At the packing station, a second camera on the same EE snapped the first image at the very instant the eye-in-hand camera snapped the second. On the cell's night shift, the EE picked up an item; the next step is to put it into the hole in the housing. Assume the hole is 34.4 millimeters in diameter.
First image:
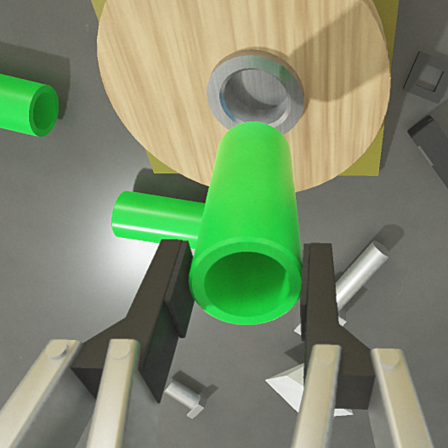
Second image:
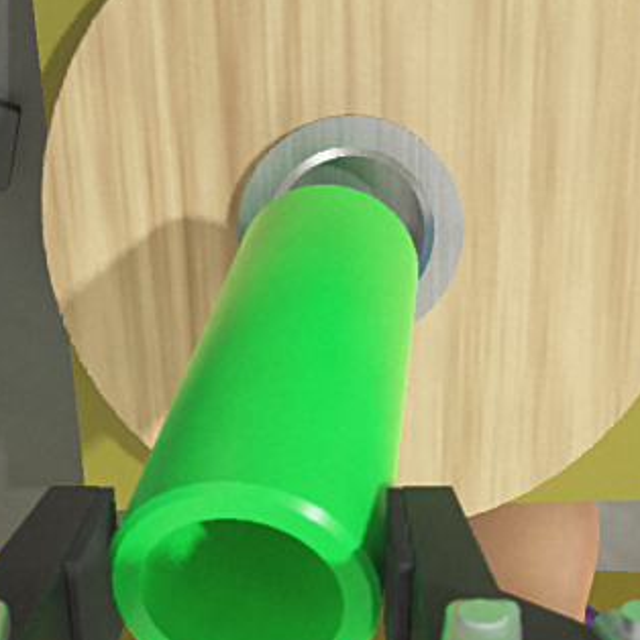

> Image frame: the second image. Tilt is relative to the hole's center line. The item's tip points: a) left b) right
b
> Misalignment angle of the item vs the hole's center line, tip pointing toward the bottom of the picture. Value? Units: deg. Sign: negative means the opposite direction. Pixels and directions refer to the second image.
-15.0
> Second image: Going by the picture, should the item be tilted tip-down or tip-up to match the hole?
tip-down
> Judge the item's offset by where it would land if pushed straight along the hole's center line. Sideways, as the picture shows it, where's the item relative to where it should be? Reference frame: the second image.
Too far left
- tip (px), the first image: [254, 156]
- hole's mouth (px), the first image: [255, 101]
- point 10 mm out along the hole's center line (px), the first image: [253, 111]
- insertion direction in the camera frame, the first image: [0.02, -0.73, 0.68]
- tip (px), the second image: [328, 271]
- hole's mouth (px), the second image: [350, 234]
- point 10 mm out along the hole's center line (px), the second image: [351, 240]
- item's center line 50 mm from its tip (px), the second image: [290, 413]
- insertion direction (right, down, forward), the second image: [0.02, -0.35, 0.94]
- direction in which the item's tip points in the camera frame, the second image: [0.13, -0.58, 0.80]
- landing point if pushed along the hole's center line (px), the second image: [327, 234]
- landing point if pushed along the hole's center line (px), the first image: [265, 101]
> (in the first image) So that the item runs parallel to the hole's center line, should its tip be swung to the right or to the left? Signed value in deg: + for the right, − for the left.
2.8
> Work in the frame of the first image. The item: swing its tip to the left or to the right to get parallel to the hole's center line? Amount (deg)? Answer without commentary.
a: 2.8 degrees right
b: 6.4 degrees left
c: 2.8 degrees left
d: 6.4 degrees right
a
